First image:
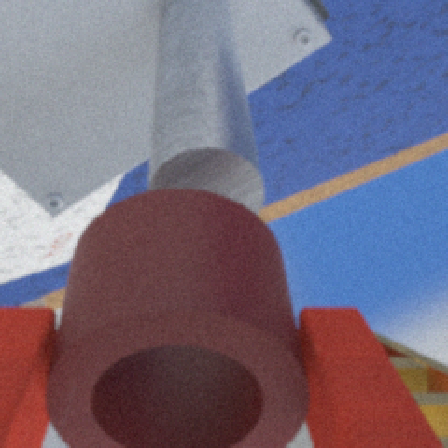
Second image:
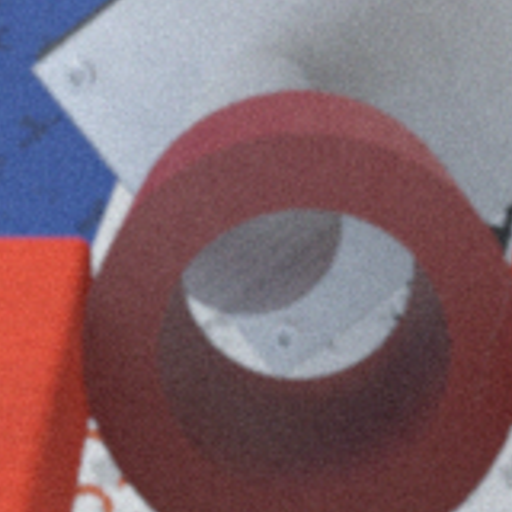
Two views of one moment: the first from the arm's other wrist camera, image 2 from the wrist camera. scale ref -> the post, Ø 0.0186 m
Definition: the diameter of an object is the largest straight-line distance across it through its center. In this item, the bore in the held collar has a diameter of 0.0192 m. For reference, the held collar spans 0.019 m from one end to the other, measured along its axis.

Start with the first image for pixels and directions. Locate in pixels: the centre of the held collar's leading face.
(177, 270)
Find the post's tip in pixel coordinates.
(206, 195)
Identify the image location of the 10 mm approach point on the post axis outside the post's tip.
(208, 242)
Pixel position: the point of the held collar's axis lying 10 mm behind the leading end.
(177, 333)
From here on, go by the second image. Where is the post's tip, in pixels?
(246, 221)
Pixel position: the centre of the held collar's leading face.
(297, 264)
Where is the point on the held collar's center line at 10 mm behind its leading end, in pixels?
(300, 306)
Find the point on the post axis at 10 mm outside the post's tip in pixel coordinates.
(244, 252)
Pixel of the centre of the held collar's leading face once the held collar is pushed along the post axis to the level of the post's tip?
(294, 217)
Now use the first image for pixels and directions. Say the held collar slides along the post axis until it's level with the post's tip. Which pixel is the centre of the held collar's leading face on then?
(177, 198)
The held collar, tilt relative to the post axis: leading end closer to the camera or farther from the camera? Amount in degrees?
0 degrees
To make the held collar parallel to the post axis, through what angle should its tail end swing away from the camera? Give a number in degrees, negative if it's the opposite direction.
0
